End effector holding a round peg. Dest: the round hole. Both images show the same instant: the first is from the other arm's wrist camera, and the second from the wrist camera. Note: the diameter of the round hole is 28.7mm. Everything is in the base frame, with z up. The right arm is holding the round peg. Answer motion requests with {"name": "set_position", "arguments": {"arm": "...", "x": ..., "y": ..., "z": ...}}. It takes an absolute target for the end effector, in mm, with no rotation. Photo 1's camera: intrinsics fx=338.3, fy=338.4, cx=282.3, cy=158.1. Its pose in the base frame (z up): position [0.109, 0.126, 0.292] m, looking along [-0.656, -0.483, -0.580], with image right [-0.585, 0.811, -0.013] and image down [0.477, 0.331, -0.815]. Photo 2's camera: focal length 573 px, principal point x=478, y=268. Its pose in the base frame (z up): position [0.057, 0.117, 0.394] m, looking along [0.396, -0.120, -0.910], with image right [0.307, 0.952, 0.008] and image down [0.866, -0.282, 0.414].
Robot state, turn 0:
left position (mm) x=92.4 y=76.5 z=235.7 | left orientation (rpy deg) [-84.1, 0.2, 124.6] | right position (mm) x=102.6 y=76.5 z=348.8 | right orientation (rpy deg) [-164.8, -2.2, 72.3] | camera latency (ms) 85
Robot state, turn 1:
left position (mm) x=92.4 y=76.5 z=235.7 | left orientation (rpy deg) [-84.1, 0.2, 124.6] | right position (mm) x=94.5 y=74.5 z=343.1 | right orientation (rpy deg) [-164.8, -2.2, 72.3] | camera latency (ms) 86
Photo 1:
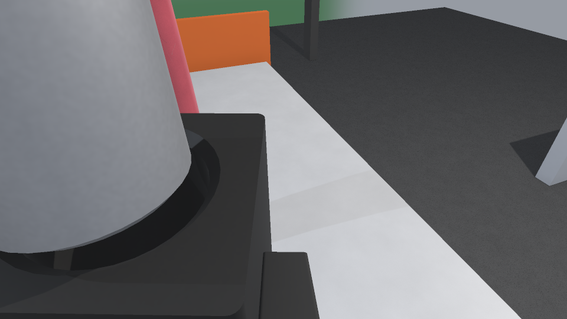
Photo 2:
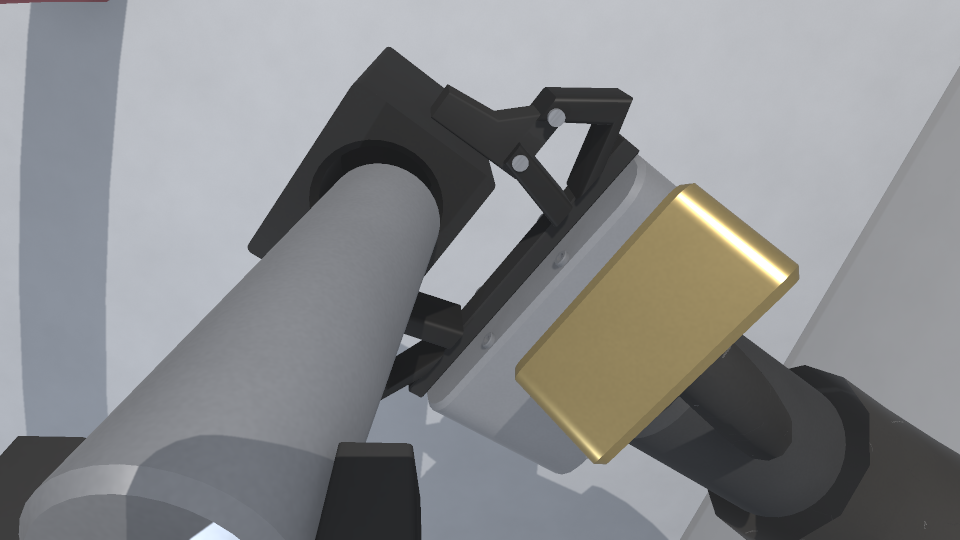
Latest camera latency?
86 ms
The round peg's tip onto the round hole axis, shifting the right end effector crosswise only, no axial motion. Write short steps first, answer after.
Now at x=94.5 y=74.5 z=343.1
Move by x=-2.9 y=-1.1 z=0.2
x: 94.5 - 2.9 = 91.6
y: 74.5 - 1.1 = 73.4
z: 343.1 + 0.2 = 343.3
Answer: {"name": "set_position", "arguments": {"arm": "right", "x": 91.6, "y": 73.4, "z": 343.3}}
